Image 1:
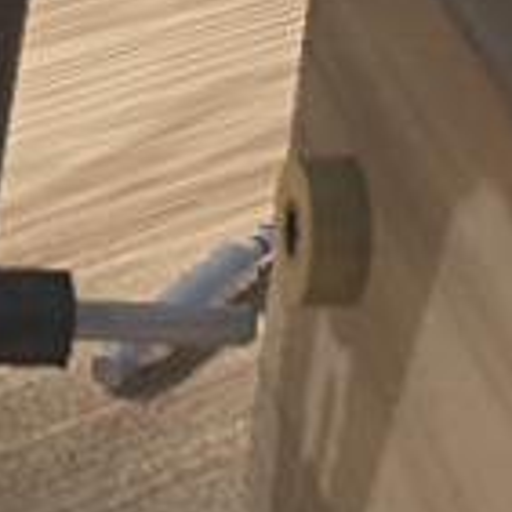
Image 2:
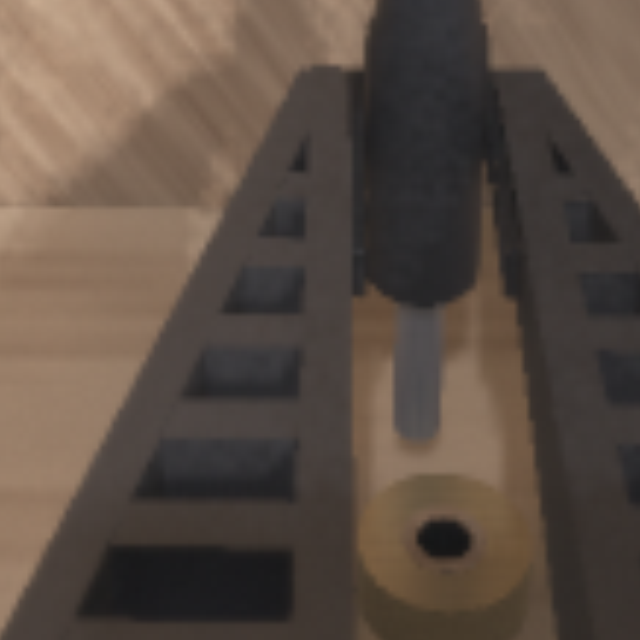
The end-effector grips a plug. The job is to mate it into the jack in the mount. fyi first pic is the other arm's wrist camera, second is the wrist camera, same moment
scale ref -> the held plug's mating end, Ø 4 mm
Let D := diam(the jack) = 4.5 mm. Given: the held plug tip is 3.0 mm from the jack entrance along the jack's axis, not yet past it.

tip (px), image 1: [253, 326]
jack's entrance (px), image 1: [291, 232]
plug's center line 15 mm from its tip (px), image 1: [97, 320]
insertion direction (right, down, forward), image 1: [1.00, -0.02, 0.09]
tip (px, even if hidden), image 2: [416, 427]
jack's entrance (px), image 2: [444, 539]
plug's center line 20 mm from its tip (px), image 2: [421, 245]
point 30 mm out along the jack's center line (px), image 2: [454, 233]
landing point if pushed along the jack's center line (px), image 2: [416, 454]
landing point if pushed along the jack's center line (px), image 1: [284, 326]
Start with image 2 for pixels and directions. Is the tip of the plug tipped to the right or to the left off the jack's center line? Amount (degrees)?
0°
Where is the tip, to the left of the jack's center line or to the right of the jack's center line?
left
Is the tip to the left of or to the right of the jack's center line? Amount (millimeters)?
3 mm left
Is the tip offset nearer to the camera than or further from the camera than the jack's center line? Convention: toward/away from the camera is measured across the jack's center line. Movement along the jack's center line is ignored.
further
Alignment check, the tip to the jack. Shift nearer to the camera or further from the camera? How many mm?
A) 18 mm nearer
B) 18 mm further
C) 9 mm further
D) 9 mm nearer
D
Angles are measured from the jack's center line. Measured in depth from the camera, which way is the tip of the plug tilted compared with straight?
Away from the camera
